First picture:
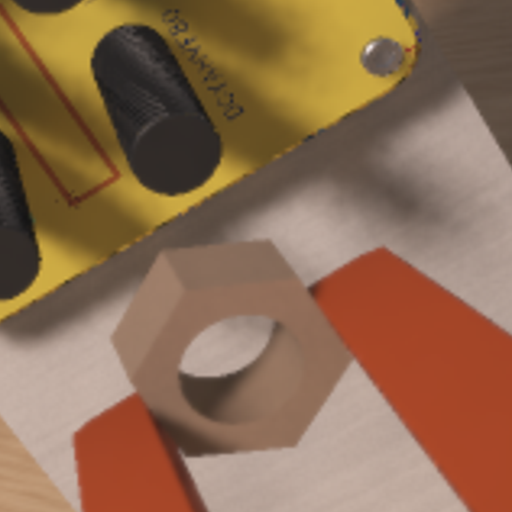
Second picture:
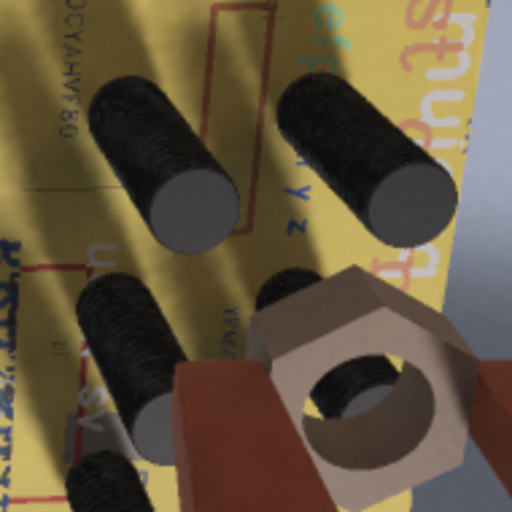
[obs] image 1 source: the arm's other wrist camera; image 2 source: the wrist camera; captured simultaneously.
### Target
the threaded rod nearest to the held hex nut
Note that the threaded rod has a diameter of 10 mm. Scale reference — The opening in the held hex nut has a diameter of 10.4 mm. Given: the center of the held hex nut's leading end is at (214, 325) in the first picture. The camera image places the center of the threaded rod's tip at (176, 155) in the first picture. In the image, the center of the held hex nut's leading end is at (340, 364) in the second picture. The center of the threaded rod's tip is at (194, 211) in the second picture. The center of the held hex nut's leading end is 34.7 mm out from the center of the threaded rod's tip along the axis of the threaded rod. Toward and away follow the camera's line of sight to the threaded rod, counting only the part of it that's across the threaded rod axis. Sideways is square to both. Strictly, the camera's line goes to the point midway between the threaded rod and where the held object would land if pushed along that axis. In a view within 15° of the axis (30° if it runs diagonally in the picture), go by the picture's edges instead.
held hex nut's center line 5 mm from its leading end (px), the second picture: (356, 392)

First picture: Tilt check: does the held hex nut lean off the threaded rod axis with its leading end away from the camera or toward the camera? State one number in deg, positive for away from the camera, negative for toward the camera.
1
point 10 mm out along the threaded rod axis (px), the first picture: (194, 193)
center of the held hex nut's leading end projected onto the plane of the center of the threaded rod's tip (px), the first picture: (148, 172)
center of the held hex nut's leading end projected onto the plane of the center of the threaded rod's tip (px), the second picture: (227, 211)
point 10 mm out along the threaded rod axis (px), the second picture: (221, 250)
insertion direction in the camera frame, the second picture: [-0.07, -0.41, 0.91]
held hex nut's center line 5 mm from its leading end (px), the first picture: (230, 351)

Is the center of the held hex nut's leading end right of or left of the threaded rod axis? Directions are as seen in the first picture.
left

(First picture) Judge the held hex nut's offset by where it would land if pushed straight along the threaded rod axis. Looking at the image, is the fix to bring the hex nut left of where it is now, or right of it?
The fix is to bring it right.
